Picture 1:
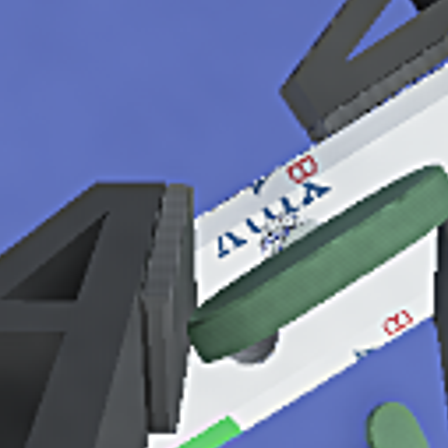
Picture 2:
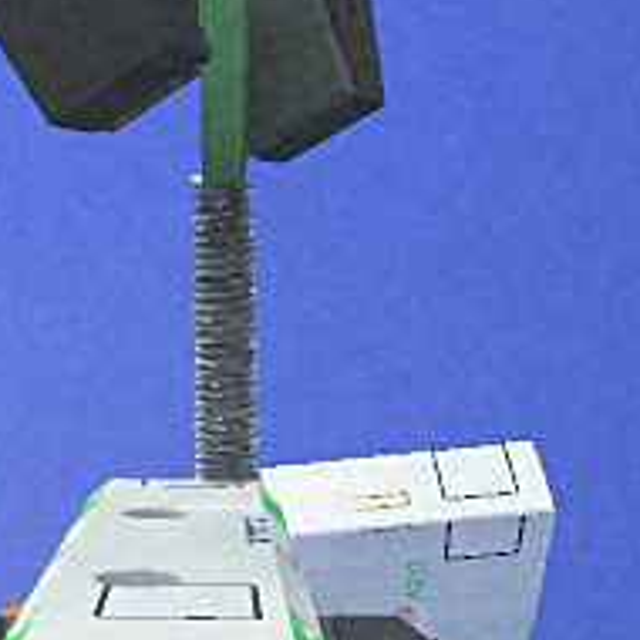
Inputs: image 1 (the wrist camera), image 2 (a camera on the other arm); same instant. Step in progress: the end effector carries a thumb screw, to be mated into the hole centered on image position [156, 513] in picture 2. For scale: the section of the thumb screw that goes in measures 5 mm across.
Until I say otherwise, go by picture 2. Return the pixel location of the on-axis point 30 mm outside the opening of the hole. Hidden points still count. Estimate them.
[158, 137]

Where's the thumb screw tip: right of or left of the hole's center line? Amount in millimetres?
right, 5.7 mm

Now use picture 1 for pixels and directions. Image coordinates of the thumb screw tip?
[285, 240]

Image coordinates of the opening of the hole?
[248, 333]

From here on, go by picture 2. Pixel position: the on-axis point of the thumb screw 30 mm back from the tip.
[222, 61]

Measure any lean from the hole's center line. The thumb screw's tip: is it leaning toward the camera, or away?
away

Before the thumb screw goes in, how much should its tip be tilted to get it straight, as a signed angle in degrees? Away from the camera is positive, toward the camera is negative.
-6°

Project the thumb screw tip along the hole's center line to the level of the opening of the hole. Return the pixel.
[226, 530]

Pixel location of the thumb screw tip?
[227, 479]

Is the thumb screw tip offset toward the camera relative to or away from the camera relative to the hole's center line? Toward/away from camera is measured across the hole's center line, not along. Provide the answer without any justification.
toward

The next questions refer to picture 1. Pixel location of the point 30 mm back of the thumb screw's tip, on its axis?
[322, 261]

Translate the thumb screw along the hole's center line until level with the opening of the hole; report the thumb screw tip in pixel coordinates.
[286, 236]

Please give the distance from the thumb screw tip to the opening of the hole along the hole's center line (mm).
4.0 mm

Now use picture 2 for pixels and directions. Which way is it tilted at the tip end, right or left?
right

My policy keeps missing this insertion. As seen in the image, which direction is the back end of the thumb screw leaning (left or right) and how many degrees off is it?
Left, 2 degrees
